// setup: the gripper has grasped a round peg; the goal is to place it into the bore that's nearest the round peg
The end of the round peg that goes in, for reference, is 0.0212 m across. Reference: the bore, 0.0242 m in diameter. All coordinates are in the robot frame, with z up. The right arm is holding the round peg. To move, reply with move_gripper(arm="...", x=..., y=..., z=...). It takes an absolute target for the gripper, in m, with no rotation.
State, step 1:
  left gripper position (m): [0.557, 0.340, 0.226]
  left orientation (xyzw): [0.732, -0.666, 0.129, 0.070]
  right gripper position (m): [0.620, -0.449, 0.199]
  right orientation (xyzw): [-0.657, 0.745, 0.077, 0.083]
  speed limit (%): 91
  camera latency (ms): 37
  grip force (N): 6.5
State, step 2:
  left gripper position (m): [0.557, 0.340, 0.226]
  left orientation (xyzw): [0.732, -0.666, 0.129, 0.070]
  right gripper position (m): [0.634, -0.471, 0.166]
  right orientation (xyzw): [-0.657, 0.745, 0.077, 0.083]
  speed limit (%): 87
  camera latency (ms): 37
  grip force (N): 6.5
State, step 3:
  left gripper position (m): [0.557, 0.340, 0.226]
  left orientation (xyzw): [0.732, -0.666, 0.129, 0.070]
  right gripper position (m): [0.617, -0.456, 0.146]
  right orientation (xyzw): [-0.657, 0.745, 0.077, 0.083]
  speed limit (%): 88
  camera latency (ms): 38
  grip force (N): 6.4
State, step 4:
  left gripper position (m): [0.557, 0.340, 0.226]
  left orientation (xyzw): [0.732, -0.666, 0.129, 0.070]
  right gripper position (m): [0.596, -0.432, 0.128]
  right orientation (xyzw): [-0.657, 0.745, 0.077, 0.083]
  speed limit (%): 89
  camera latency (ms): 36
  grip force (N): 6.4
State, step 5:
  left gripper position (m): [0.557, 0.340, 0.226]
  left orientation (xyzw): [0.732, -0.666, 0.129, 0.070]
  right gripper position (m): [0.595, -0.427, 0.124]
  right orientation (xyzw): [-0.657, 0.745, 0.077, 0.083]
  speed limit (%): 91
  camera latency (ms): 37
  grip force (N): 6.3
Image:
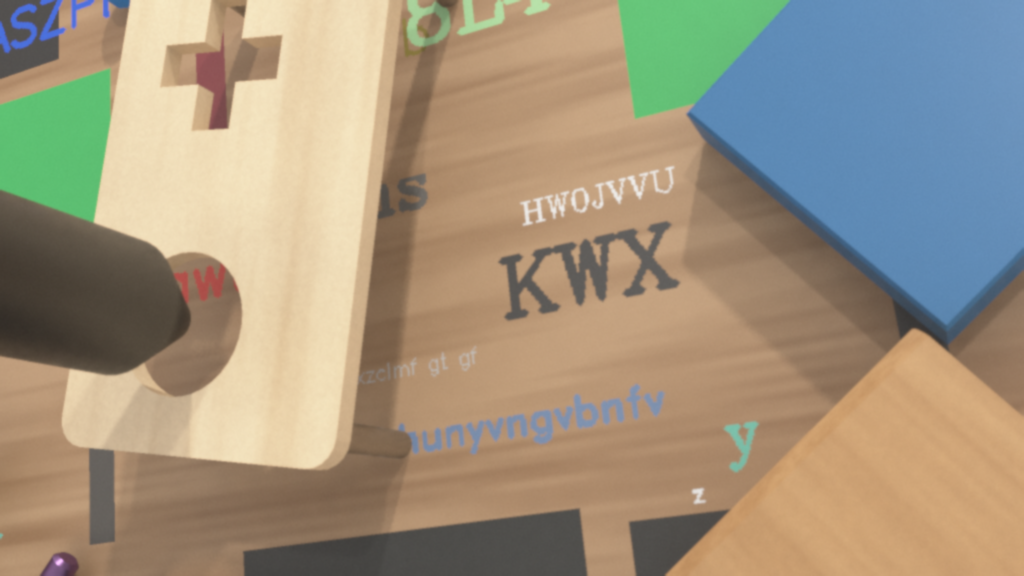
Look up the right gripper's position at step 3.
[0.617, -0.456, 0.146]

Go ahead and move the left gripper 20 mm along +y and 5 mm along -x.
move_gripper(arm="left", x=0.552, y=0.360, z=0.226)

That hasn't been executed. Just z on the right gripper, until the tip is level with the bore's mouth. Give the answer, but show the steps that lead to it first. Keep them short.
Now at [0.595, -0.427, 0.124]
Move by [0.000, 0.000, -0.003]
x: 0.595 + 0.000 = 0.595
y: -0.427 + 0.000 = -0.427
z: 0.124 - 0.003 = 0.121
Final answer: move_gripper(arm="right", x=0.595, y=-0.427, z=0.121)
